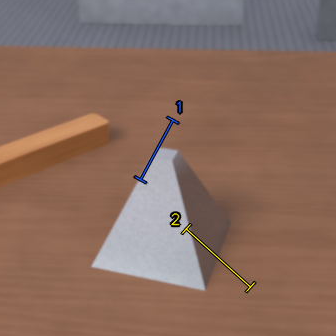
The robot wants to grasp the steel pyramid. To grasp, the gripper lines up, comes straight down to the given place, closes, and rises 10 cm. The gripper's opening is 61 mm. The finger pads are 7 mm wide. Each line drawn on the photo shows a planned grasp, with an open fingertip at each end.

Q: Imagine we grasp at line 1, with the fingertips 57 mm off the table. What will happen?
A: The fingers miss it, and close on air.
